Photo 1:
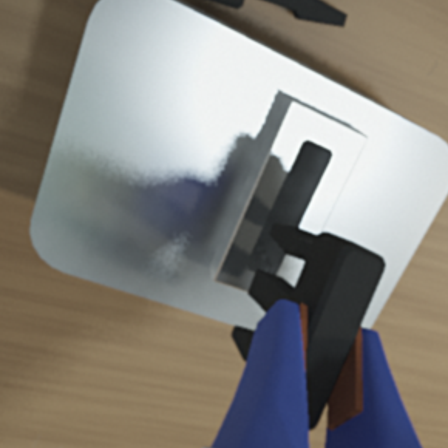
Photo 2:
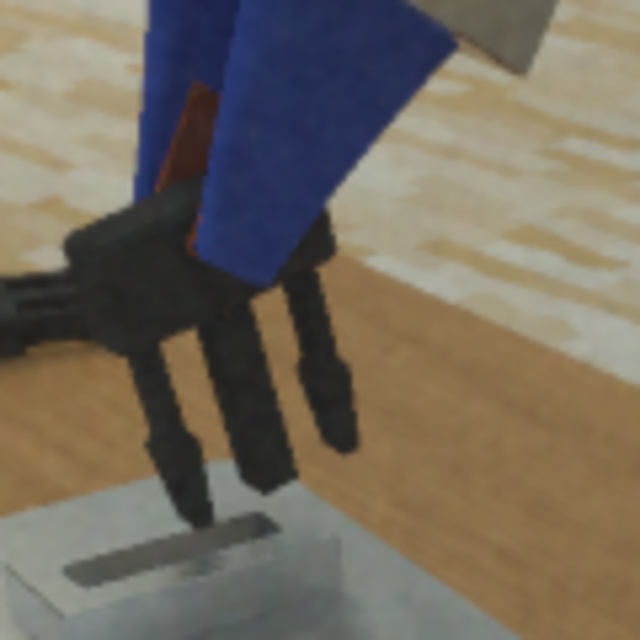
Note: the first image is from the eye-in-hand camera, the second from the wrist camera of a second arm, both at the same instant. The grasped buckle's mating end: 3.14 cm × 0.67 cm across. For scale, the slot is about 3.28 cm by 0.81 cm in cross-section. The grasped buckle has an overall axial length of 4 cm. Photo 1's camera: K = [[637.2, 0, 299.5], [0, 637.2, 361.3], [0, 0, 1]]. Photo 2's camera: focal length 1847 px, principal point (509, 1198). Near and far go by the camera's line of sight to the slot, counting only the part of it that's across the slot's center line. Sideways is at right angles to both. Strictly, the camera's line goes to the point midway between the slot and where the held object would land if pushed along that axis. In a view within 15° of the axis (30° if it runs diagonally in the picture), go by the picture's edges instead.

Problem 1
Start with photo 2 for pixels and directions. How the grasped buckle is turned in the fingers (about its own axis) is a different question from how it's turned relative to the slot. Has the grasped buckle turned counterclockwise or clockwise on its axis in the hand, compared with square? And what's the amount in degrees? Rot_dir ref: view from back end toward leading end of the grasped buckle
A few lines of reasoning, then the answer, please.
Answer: Across its leading end, its midline runs from (187, 524) to (350, 440)
Square in the fingers, that would run from (187, 524) to (350, 440)
So it's rolled about 0°
=> 0°
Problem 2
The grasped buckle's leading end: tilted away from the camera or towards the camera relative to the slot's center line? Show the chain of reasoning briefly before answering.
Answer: If it were straight, the grasped buckle would be seen about 66° from end-on
It's seen about 63° from end-on
Its back end leans 66 - 63 = 3° towards the camera, so its leading end points away from the camera
=> Away
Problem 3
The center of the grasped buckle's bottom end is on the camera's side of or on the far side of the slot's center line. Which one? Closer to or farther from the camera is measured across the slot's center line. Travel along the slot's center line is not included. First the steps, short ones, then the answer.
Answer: Photo 2: leading end at (270, 481), slot at (173, 548)
Photo 1: leading end at (264, 284), slot at (288, 211)
Let g be the gap along the axis, d the offset away from photo 2's camera, and s the offset to the right in photo 2
s ≈ 14.6 mm
In photo 2 it looks 8.3 mm out along the axis: 0.9 g + 0.43 d - 0.01 s = 8.3
In photo 1 it looks 10.8 mm out along the axis: 0.39 g + 0.92 d + 0.1 s = 10.8
Solving: g = 5.7 mm, d = 7.7 mm
=> Far side
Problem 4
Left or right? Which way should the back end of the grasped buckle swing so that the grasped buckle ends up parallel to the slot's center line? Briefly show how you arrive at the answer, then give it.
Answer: Leading end at (270, 481)
30 mm back along its center line: (210, 271)
If it were straight, that would be at (254, 261)
The difference has a component of 44.4 px left
At about 7.58 px/mm, that's 44.4 / 7.58 = 5.9 mm
Its back end leans asin(5.9 / 30) = 11° that way, so its leading end points right
=> Right
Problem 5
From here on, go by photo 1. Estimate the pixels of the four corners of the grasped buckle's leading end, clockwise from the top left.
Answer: (273, 222), (299, 232), (255, 343), (229, 336)
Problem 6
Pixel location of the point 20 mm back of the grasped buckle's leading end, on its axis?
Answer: (292, 310)
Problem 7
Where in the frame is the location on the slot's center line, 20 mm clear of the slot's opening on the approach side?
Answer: (309, 244)
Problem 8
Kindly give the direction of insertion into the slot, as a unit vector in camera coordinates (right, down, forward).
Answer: [-0.22, -0.53, 0.82]
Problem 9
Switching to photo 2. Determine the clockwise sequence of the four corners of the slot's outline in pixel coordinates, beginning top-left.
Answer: (56, 567), (258, 509), (287, 530), (82, 590)
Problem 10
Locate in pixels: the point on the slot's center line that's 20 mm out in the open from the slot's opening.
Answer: (157, 407)
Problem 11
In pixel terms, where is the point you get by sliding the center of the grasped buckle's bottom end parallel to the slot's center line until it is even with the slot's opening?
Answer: (273, 519)
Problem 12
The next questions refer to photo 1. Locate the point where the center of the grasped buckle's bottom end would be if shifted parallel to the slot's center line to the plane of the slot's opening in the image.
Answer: (260, 274)
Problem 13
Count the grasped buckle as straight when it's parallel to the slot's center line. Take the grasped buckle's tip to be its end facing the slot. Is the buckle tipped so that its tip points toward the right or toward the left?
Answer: Its tip points toward the left.
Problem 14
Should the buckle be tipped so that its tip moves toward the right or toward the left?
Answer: Its tip should move toward the right.
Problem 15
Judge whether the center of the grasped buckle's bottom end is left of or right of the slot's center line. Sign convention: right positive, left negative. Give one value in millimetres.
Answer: -12.6
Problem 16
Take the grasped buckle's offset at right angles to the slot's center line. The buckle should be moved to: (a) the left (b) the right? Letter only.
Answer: b
